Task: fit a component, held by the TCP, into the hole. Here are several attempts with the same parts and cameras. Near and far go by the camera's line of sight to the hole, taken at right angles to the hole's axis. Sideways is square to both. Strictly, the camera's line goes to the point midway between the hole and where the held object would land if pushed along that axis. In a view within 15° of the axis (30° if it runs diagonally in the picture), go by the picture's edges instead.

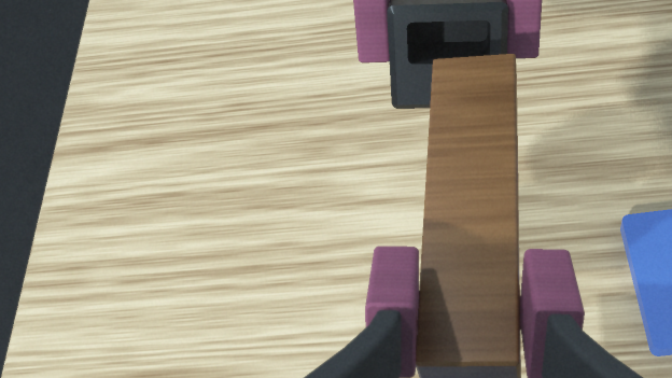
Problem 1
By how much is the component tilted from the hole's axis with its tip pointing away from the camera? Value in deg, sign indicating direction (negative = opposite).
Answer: -27
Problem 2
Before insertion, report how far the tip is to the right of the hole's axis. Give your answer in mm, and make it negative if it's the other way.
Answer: 6
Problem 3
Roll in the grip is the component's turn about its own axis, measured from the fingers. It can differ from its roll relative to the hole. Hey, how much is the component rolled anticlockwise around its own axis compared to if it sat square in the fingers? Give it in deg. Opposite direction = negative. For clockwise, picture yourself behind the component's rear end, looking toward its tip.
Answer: 7
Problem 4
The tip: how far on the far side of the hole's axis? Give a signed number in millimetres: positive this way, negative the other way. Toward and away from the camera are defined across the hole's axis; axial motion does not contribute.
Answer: 3
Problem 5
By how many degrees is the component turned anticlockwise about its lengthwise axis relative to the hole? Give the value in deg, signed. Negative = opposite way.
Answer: 5
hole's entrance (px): (448, 42)
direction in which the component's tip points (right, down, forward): [0.07, -0.85, 0.52]

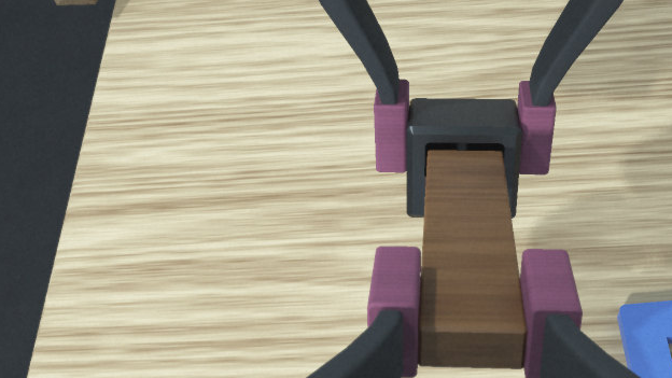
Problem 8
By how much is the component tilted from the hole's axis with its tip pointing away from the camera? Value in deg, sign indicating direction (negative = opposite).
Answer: 0
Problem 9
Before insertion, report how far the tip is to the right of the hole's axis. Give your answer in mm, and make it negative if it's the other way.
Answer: 0
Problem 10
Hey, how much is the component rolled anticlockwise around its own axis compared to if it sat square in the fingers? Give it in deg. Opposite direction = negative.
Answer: 0
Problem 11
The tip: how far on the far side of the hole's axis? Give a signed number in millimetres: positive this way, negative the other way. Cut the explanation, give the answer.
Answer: 0
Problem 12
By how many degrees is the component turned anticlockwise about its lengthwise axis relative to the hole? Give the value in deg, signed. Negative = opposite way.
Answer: 0
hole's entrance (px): (464, 161)
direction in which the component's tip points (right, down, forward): [0.05, -0.52, 0.85]

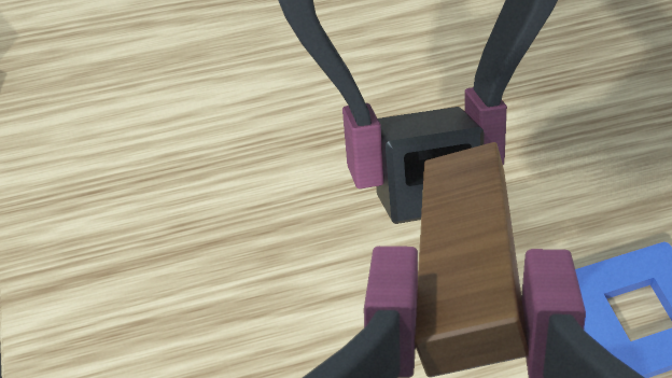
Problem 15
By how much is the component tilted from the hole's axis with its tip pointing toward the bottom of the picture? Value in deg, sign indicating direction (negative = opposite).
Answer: -3
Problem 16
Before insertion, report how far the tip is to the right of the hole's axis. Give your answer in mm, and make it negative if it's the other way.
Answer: -2
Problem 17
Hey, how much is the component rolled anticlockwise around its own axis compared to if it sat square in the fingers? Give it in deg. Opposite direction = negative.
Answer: 17
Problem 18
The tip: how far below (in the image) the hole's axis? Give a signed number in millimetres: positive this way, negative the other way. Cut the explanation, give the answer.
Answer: -11
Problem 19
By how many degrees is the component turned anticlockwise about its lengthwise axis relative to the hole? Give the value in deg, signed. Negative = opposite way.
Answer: 14
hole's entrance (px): (438, 164)
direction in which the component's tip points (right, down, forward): [0.05, -0.52, 0.85]

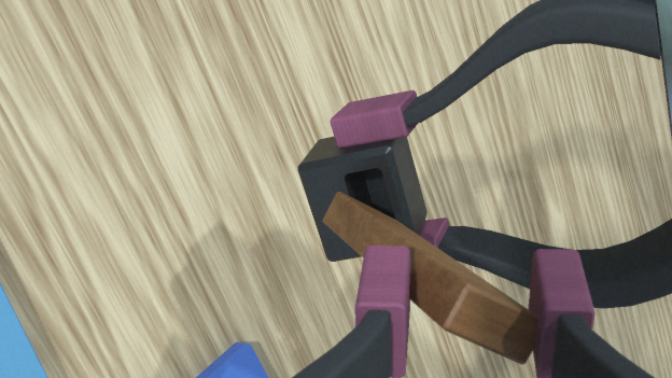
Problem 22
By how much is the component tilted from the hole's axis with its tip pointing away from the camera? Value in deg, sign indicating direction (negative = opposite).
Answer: 22
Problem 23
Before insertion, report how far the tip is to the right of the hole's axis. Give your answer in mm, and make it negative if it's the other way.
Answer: -1
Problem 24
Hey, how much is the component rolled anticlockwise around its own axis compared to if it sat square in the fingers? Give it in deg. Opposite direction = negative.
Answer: -30
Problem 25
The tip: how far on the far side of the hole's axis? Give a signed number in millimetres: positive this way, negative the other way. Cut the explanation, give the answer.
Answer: 2
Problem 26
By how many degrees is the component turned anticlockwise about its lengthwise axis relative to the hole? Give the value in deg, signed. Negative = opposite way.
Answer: 44
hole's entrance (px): (372, 206)
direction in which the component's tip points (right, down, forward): [-0.35, -0.29, 0.89]
